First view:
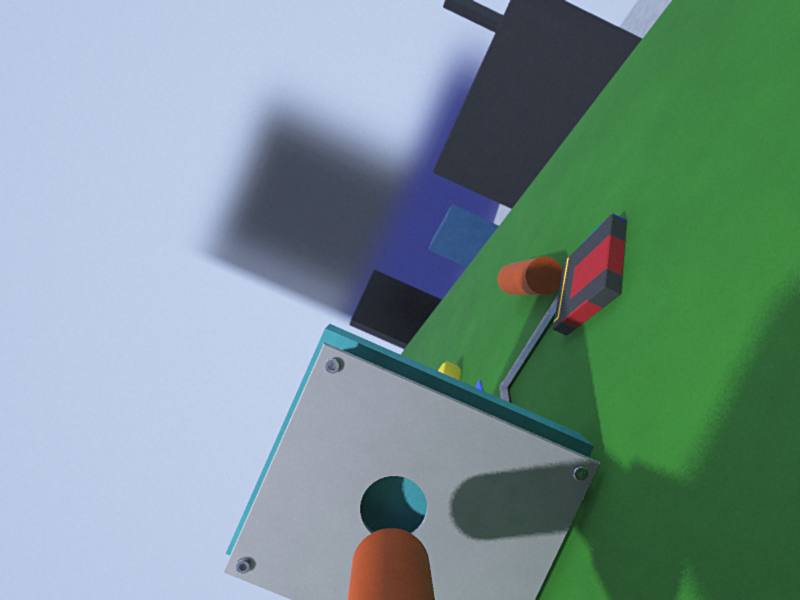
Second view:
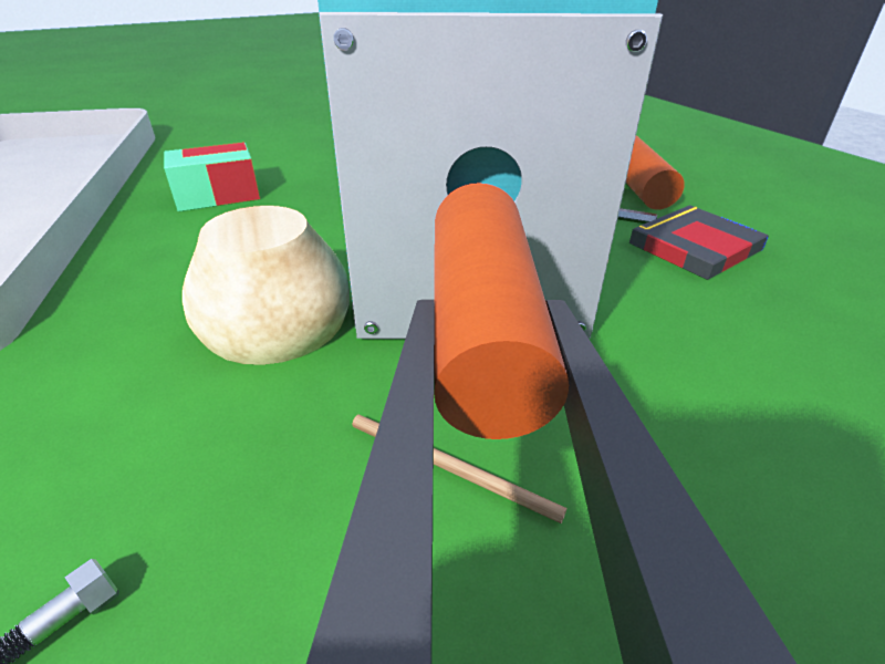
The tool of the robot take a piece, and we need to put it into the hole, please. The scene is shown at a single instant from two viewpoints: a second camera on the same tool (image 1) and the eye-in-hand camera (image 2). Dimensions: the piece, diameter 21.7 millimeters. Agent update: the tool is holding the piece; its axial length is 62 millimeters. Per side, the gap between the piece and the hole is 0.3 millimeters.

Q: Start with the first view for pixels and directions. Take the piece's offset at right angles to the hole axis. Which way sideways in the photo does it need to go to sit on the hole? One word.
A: right

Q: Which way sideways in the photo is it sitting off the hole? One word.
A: left

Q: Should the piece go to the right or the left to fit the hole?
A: It should go to the right.

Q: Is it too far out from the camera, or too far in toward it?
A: Too far out from the camera, 3.3 mm.
